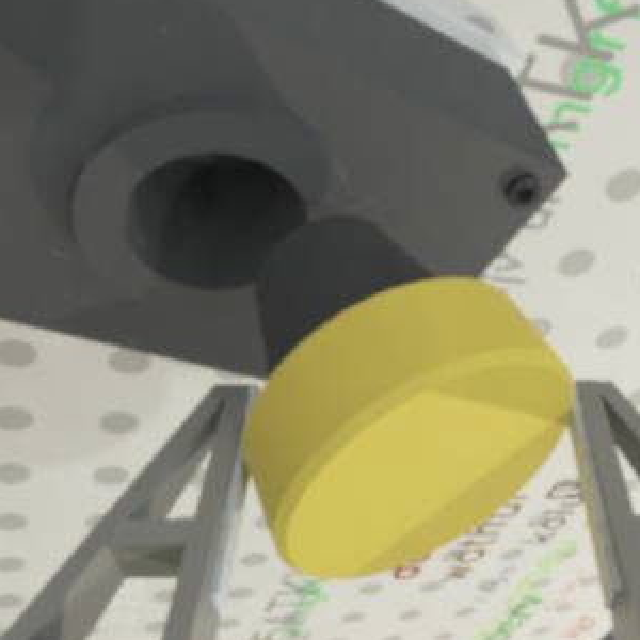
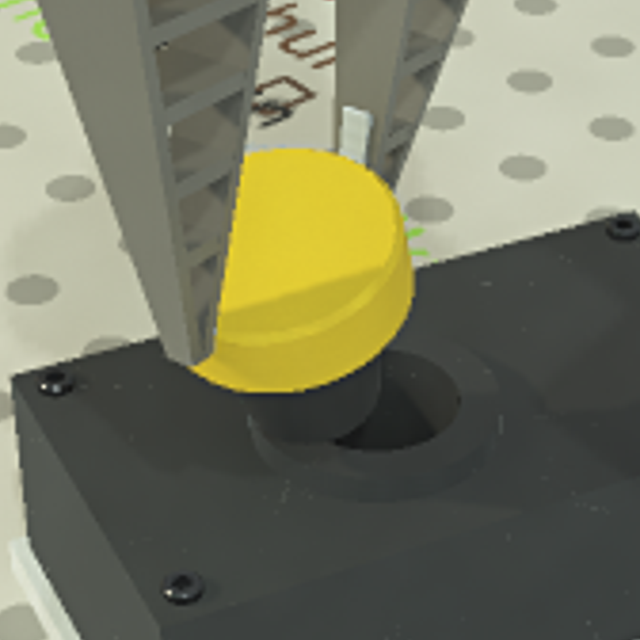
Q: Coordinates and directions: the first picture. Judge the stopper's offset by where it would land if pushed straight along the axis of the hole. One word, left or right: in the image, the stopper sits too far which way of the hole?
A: right
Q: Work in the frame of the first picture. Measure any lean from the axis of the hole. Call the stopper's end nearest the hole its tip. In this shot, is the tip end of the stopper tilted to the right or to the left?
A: It's tilted to the left.
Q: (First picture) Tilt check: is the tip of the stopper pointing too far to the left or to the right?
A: left
